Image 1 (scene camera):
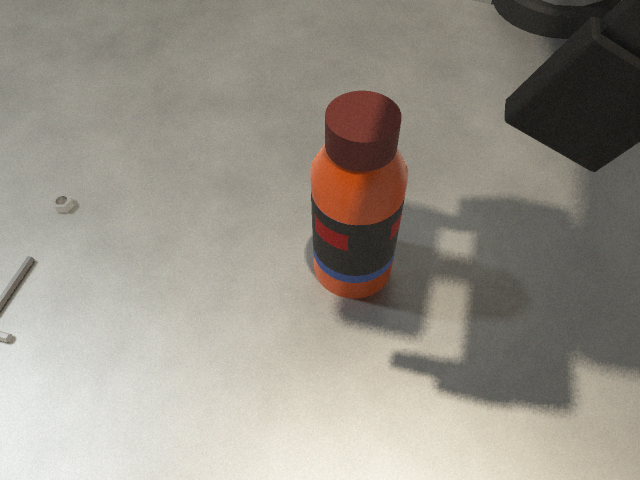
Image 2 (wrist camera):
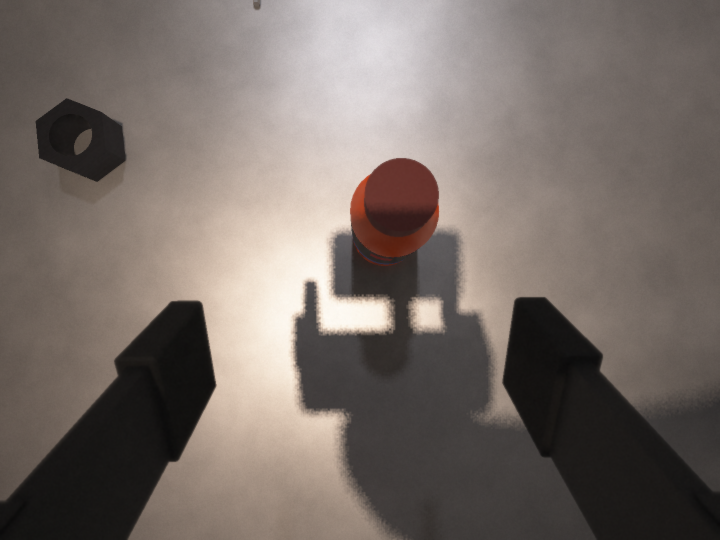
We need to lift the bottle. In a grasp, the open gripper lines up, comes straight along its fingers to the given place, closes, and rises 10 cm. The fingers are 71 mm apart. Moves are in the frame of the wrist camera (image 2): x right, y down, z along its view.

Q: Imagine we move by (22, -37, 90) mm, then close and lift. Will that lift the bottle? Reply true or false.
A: true

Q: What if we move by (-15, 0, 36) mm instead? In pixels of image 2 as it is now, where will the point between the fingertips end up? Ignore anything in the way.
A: (314, 324)

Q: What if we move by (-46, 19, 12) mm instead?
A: (190, 407)
